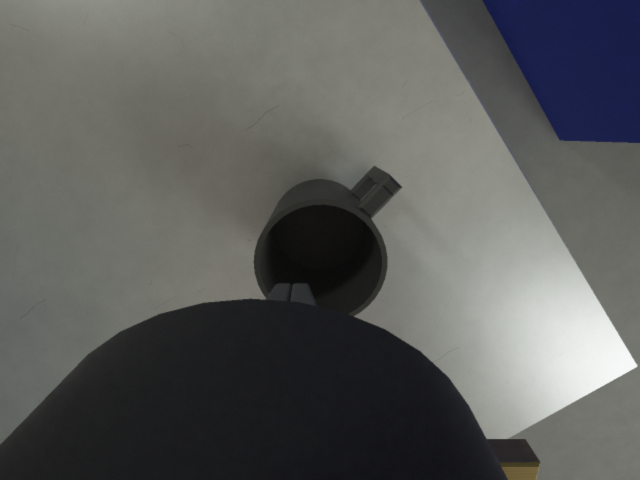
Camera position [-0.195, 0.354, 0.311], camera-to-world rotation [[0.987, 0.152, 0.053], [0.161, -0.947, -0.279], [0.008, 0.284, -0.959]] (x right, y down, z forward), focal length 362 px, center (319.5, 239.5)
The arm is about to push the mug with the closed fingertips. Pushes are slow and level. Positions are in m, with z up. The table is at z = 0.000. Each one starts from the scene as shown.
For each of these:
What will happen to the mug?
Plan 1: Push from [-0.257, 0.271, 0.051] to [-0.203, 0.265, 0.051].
It slides, and turns counterclockwise by about 15° (seen from above).
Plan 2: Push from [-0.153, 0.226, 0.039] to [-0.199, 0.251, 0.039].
It slides, and turns clockwise by about 35° (seen from above).
